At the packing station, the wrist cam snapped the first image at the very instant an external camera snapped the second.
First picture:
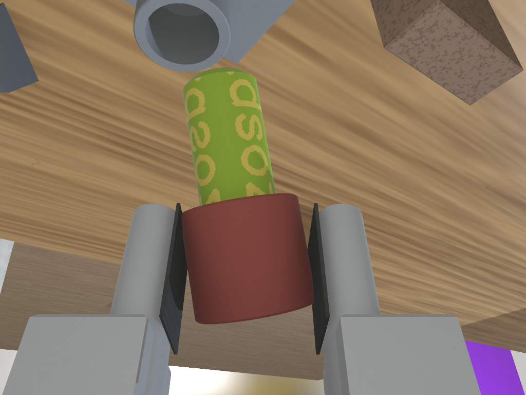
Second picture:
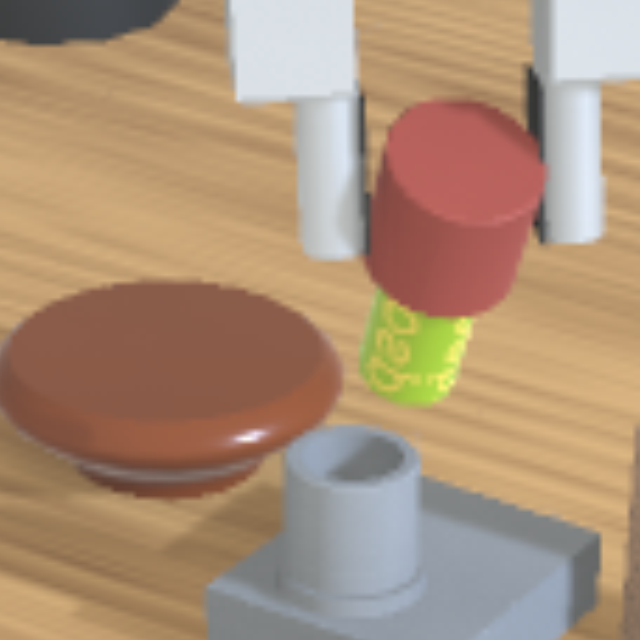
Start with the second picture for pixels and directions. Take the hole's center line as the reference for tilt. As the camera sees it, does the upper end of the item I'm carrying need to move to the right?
No
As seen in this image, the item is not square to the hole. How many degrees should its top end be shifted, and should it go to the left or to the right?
10 degrees, to the left
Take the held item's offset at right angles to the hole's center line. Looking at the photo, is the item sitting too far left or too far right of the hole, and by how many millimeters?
Too far right, 10 mm
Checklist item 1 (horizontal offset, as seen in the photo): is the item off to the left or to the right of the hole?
Right
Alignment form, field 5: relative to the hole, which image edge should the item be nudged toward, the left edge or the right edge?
Left edge
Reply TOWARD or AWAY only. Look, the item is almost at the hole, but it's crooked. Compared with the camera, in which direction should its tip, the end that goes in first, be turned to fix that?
TOWARD
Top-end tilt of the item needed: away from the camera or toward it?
The top end needs tilting 24° away from the camera.
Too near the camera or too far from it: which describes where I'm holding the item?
Too far from it.
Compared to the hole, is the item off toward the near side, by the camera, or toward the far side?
Toward the far side, 1 mm.
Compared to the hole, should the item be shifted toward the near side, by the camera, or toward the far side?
Toward the near side, 1 mm.
